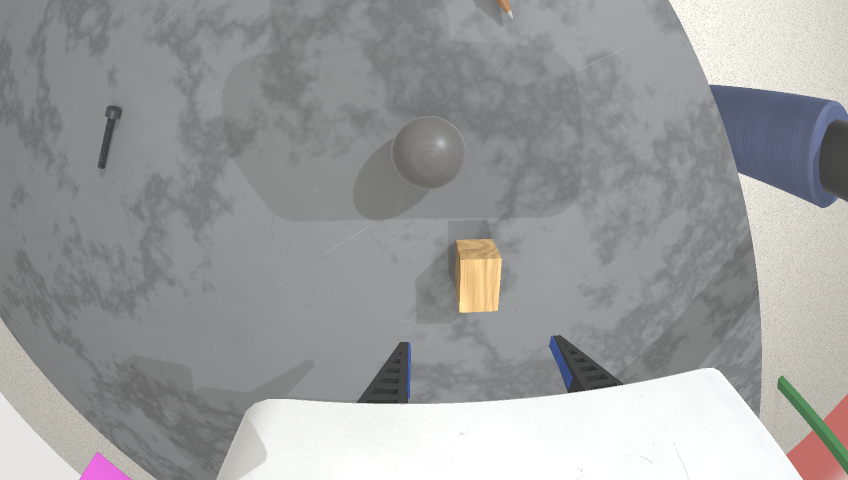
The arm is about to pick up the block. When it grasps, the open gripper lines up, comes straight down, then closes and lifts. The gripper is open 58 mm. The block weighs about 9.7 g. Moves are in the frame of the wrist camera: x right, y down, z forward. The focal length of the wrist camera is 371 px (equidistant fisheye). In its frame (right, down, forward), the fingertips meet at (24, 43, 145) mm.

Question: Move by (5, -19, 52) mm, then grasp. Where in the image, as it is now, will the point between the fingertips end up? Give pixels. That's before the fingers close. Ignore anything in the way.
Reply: (477, 284)

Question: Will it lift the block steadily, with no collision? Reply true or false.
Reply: true

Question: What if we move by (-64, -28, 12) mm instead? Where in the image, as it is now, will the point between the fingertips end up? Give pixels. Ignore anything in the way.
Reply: (330, 274)
